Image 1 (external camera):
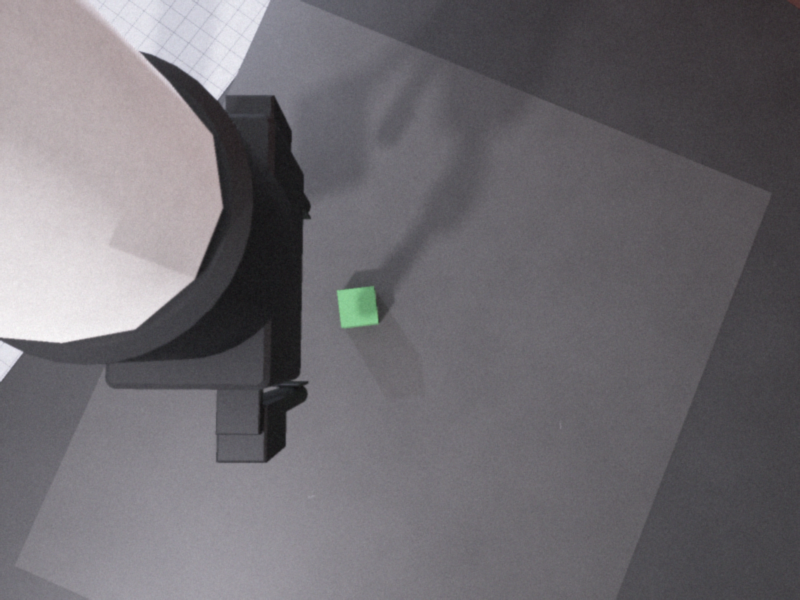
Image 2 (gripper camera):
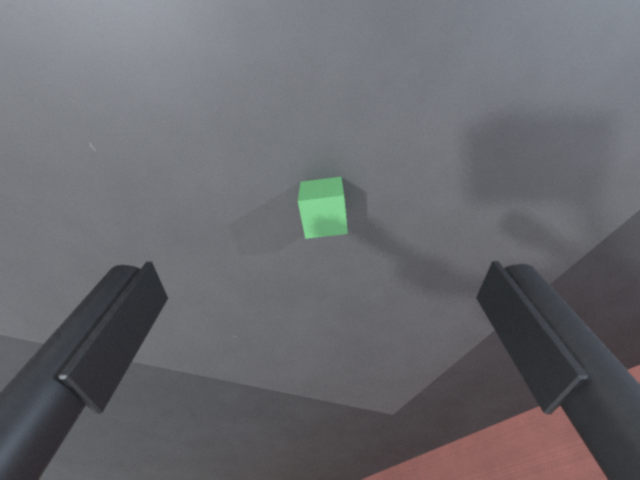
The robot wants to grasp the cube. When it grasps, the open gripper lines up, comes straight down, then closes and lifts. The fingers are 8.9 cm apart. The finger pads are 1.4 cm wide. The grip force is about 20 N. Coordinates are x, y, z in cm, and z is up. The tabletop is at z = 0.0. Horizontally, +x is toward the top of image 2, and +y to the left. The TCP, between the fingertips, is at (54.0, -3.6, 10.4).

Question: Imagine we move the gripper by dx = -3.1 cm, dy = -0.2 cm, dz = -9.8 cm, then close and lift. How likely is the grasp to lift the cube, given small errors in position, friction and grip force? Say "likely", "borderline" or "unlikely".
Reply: likely
